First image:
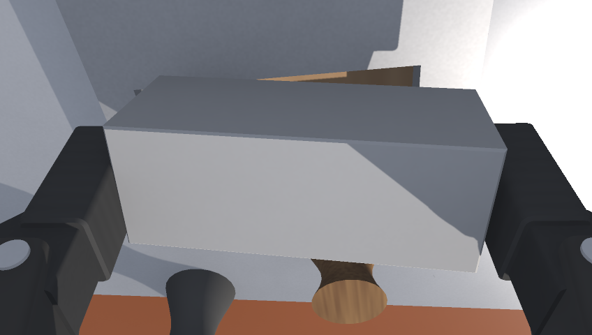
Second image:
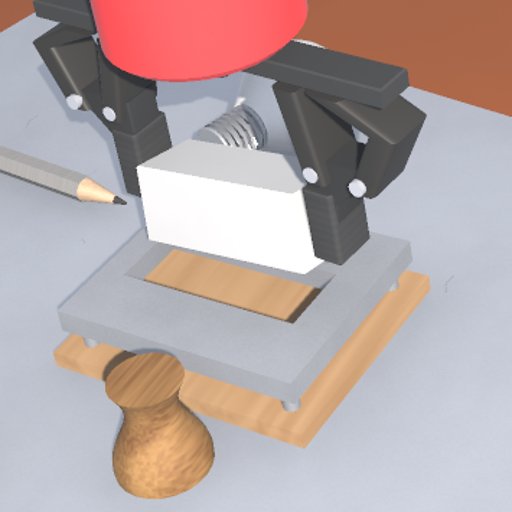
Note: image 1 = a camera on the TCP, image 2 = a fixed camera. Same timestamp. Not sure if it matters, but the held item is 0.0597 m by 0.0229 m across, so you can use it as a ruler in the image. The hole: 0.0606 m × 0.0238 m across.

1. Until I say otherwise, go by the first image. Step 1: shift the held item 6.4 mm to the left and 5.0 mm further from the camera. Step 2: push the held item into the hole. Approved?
No. Tilt the held item's tail end 7° to the right and 10° further from the camera, pivoting on its leading end. Turn it 5° anticlockwise, as seen from its tail end. Then make that move, and push it straight in.
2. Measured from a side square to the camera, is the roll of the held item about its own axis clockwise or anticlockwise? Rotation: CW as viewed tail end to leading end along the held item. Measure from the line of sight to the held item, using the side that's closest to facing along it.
anticlockwise
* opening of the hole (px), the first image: (281, 124)
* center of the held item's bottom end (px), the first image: (310, 135)
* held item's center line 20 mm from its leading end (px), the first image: (298, 189)
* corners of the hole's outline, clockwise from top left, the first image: (133, 90), (420, 65), (414, 155), (164, 174)
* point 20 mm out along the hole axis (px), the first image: (277, 183)
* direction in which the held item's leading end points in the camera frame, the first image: [0.13, -0.50, 0.86]
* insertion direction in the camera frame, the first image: [0.01, -0.64, 0.77]
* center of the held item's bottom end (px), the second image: (249, 241)
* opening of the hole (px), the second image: (228, 274)
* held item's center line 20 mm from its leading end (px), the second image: (239, 178)
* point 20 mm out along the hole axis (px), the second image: (217, 219)
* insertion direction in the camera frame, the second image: [0.14, 0.88, 0.46]
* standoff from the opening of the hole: 10.9 mm
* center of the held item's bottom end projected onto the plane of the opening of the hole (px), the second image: (255, 271)
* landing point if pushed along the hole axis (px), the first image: (310, 106)
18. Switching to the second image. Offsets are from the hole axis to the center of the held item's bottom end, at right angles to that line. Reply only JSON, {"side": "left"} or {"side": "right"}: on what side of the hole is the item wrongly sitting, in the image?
{"side": "right"}
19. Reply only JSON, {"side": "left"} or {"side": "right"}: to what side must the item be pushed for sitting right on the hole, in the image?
{"side": "left"}
